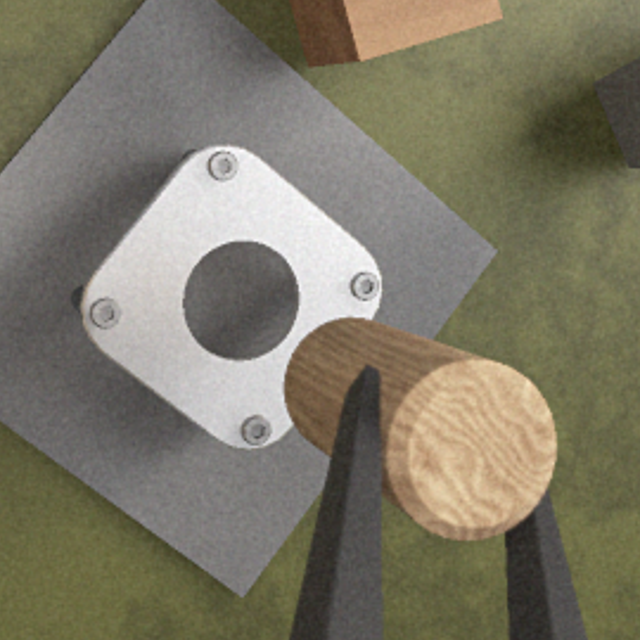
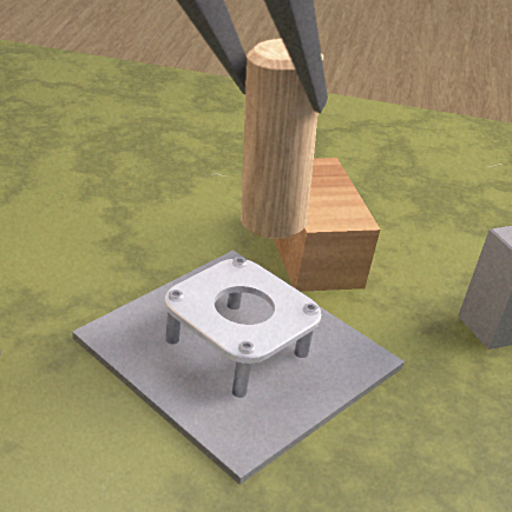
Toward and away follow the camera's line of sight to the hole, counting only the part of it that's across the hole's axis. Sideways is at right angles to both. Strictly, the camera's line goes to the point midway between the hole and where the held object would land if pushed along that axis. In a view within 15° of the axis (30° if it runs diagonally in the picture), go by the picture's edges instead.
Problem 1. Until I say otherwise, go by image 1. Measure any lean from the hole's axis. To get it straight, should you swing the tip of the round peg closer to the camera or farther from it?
closer
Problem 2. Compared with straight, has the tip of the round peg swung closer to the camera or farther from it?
farther
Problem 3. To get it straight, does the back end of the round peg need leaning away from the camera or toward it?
Away from the camera
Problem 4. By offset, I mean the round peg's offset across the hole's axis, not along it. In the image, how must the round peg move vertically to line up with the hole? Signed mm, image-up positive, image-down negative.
+4.8 mm
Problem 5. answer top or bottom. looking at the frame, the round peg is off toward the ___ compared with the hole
bottom
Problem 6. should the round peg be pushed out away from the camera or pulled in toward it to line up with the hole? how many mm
pulled in toward the camera, 8.0 mm
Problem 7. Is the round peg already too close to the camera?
No
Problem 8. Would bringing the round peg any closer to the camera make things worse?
No
